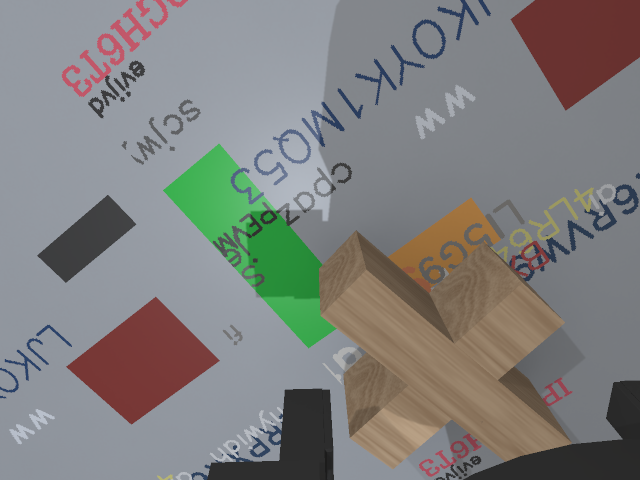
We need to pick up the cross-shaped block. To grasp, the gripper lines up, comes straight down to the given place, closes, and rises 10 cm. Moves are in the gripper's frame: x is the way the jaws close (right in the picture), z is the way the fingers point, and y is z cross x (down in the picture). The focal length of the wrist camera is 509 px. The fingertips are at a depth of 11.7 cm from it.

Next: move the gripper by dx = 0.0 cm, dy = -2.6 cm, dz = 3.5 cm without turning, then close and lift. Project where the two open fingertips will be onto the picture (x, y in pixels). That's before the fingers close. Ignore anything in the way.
(325, 248) and (555, 242)

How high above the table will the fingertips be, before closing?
1.0 cm

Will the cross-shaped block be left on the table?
Yes.
